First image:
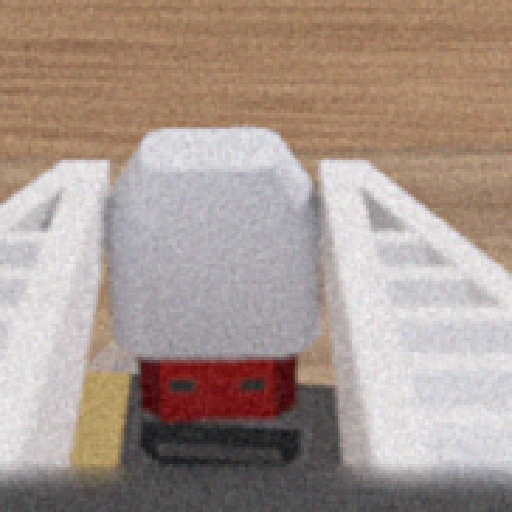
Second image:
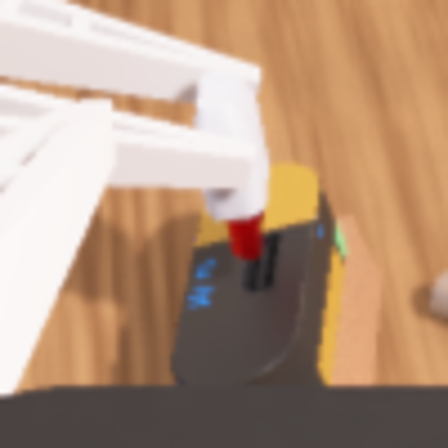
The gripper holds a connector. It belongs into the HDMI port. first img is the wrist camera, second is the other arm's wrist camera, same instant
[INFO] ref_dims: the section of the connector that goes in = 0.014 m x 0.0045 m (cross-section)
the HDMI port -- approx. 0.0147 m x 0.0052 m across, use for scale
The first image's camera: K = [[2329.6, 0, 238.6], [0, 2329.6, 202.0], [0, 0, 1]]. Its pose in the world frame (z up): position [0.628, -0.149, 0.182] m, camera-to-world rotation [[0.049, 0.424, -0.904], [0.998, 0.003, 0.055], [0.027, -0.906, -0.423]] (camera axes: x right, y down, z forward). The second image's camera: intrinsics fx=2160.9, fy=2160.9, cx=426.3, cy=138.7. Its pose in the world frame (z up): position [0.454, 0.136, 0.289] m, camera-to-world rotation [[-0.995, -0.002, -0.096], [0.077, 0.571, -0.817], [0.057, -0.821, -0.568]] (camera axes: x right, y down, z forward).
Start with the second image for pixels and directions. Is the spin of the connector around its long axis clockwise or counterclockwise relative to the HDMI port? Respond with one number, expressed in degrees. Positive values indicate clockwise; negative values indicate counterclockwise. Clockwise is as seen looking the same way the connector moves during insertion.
-4
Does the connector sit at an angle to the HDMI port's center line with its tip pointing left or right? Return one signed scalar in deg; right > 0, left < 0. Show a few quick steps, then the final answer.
Tip at (248, 235)
20 mm back along its center line: (226, 130)
If it were straight, that would be at (204, 136)
The difference has a component of 23.0 px right
At about 6.49 px/mm, that's 23.0 / 6.49 = 3.5 mm
Its back end leans asin(3.5 / 20) = 10° that way, so its tip points left
=> -10
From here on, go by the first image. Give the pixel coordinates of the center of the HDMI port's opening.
(219, 447)
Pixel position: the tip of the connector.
(219, 406)
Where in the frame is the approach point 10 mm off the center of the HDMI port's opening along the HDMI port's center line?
(218, 376)
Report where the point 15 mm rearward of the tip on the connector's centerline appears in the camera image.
(214, 271)
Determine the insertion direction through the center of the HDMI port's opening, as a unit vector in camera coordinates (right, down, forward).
[0.00, 0.70, 0.72]
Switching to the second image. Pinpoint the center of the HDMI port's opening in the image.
(260, 263)
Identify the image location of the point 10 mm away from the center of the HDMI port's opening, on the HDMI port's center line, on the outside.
(239, 215)
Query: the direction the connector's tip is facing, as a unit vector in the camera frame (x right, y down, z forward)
[0.13, 0.84, 0.53]
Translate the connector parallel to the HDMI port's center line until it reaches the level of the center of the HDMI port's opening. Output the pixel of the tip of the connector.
(261, 263)
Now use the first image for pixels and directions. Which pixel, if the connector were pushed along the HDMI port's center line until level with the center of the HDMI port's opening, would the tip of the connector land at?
(219, 446)
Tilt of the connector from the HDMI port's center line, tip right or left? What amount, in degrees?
1 deg right
